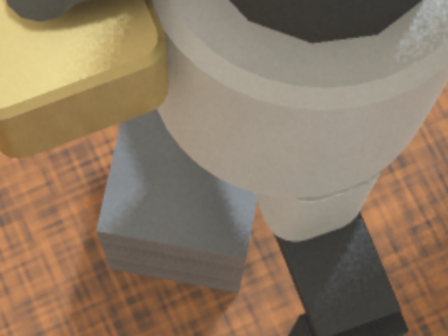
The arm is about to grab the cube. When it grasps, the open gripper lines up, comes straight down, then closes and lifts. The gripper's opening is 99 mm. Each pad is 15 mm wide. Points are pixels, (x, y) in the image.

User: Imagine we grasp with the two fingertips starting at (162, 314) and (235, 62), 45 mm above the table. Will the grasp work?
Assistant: Yes
